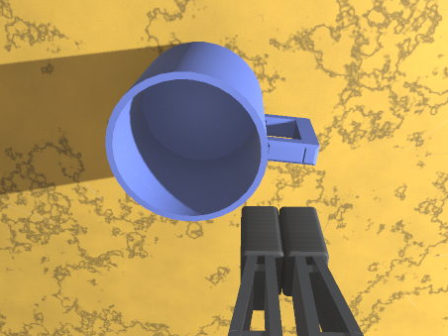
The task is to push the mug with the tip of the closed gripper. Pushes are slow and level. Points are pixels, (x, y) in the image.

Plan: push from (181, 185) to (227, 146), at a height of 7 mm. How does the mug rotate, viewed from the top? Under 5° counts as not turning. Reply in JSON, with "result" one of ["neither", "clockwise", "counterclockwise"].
{"result": "counterclockwise"}
